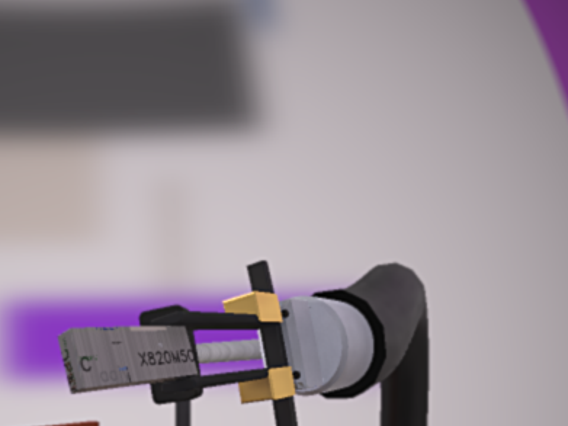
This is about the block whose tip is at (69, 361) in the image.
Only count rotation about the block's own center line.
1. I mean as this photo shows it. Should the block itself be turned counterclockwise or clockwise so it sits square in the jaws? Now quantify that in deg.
clockwise, 7 degrees
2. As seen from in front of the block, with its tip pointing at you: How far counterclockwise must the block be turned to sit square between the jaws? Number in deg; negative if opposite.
-7
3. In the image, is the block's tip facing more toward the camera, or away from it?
toward
